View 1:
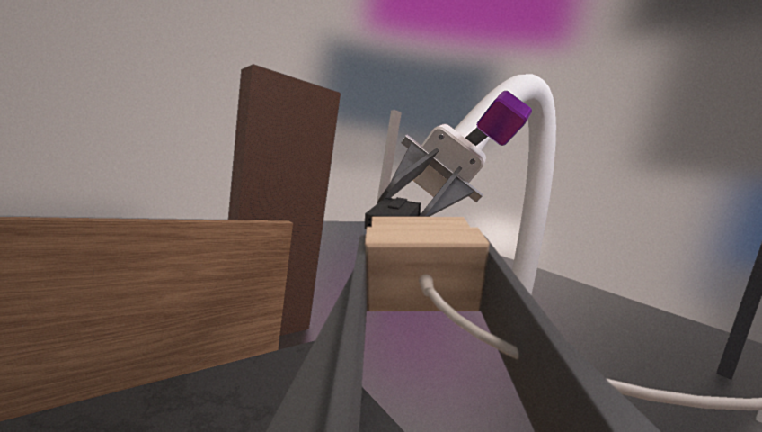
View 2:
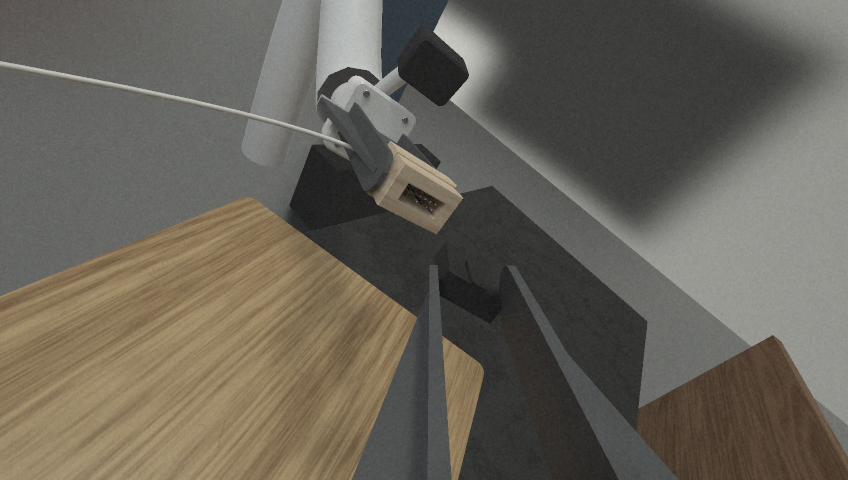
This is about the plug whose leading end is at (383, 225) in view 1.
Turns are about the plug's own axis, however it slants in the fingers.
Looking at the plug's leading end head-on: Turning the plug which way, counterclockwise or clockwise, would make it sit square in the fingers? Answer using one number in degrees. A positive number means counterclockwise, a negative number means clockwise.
-32
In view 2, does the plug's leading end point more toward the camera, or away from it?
away
